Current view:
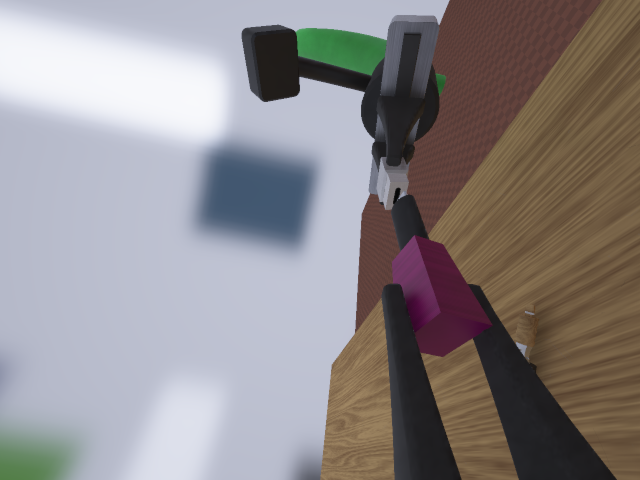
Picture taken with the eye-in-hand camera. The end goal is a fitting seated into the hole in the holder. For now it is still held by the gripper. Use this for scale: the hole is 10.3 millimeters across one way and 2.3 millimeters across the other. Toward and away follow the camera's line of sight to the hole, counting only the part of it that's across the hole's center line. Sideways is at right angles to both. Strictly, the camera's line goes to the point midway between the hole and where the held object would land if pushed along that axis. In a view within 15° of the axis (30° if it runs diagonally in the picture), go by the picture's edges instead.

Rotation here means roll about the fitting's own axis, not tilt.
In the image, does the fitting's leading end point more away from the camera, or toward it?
Away
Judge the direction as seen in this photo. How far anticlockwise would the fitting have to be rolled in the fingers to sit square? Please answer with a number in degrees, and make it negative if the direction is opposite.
20
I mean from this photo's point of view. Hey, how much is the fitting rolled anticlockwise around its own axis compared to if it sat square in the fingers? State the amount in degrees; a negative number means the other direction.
-20
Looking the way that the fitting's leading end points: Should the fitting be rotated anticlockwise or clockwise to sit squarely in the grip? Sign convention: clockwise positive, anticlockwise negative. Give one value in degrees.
-20
